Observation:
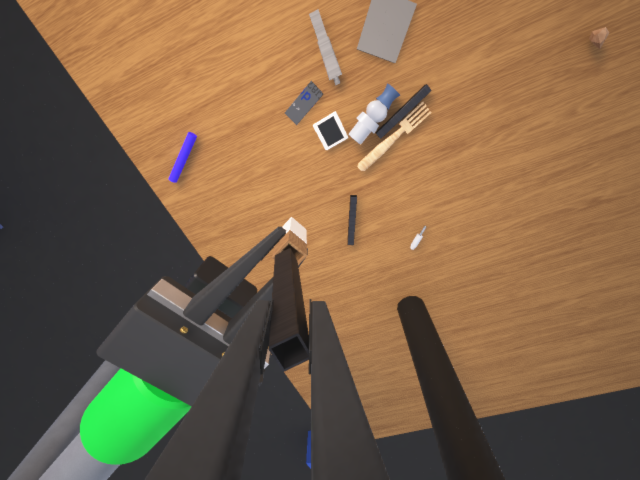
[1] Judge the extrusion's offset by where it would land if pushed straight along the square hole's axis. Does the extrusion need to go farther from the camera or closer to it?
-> Farther from the camera, by 3.3 mm.

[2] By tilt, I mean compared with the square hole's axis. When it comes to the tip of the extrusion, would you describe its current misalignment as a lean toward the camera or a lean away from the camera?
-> Away

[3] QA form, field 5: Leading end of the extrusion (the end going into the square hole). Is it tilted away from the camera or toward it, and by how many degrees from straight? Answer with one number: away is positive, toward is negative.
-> 4°

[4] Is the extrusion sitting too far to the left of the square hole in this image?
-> Yes

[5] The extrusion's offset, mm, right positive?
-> -1.9 mm

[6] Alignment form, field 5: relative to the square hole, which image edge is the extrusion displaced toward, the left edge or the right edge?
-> Left edge

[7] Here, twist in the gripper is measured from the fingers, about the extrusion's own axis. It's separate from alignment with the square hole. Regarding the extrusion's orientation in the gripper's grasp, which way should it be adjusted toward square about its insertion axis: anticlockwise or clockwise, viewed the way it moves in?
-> Clockwise

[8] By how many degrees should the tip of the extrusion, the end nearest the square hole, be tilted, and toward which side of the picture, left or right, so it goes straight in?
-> 3° to the right

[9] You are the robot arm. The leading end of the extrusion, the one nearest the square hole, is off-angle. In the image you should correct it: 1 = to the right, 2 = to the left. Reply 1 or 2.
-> 1

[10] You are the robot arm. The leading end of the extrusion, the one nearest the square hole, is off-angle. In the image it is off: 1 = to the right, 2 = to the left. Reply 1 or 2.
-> 2

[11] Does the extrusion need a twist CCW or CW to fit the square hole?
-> It needs a 23° twist CCW.
